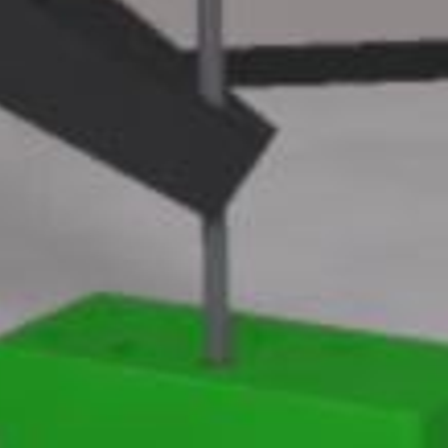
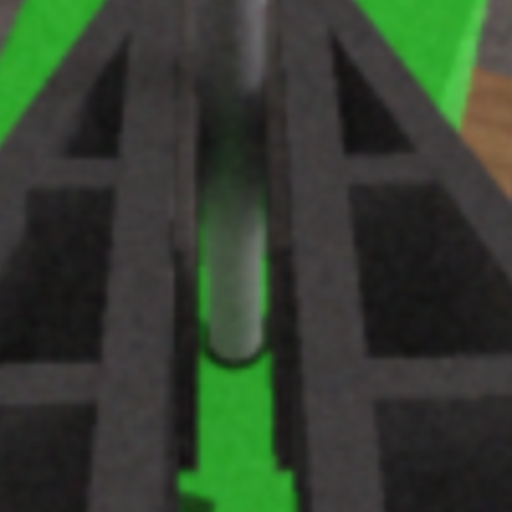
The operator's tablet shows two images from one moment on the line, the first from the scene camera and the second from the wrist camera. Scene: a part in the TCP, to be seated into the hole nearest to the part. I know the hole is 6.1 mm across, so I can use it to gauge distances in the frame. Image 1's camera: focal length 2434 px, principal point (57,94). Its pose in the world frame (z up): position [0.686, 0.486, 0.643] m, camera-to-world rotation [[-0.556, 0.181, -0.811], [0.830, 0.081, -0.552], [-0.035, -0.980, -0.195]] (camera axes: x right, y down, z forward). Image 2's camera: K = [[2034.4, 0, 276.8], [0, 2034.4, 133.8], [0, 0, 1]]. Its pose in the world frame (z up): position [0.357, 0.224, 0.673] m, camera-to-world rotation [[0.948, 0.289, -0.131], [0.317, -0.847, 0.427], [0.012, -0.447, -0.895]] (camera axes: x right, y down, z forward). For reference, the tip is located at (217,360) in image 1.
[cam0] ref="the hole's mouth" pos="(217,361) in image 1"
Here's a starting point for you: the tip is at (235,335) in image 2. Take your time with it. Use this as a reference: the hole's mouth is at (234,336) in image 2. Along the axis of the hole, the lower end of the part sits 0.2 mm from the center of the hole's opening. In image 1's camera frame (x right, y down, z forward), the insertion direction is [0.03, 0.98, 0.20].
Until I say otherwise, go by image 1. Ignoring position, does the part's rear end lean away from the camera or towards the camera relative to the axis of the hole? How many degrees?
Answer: 0°
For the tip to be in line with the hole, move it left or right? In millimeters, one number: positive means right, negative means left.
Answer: 0.0
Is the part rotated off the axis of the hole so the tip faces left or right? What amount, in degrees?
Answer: 0°
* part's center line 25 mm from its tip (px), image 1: (214,220)
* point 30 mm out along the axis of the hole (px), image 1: (214,193)
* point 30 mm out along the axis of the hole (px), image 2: (232,181)
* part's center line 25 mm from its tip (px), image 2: (232,211)
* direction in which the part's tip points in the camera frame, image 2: [-0.01, 0.45, 0.90]
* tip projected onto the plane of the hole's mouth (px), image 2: (235,336)
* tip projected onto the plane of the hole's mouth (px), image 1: (217,361)
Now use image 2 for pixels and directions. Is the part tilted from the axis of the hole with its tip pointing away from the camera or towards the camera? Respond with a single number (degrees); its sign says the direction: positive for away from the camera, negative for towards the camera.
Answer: 0
